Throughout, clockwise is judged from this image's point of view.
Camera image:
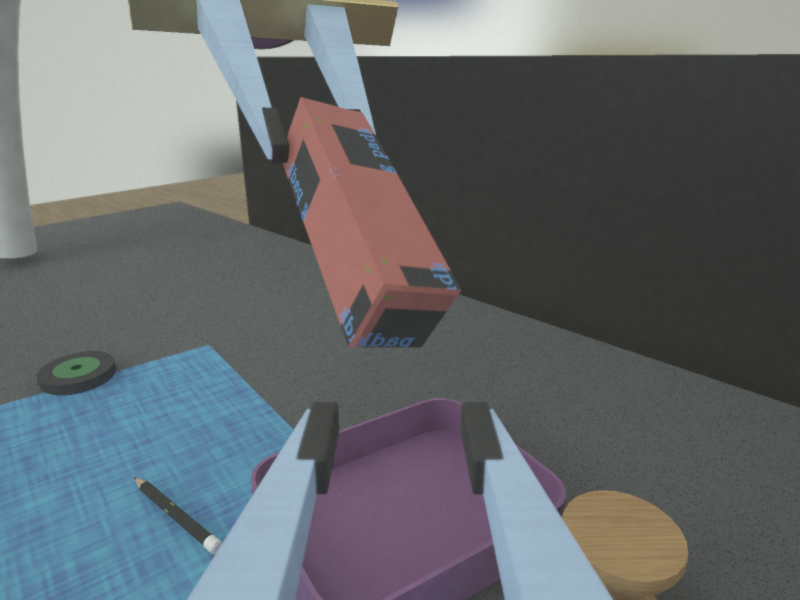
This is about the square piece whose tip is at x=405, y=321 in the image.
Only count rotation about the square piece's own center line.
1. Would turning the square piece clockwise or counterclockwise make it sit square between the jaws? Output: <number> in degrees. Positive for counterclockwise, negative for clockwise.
14
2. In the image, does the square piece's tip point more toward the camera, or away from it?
Toward
